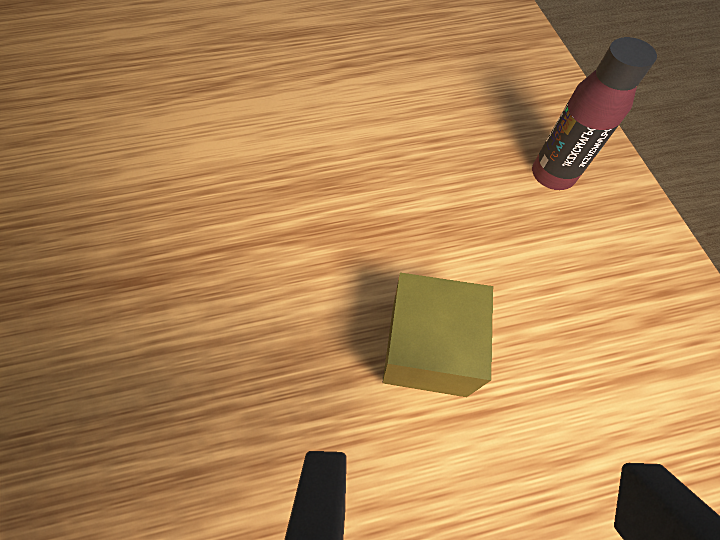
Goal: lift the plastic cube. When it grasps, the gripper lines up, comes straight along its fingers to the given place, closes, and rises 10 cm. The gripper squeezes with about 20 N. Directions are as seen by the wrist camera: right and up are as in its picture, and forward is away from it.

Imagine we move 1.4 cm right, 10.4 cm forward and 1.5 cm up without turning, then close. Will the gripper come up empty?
Yes
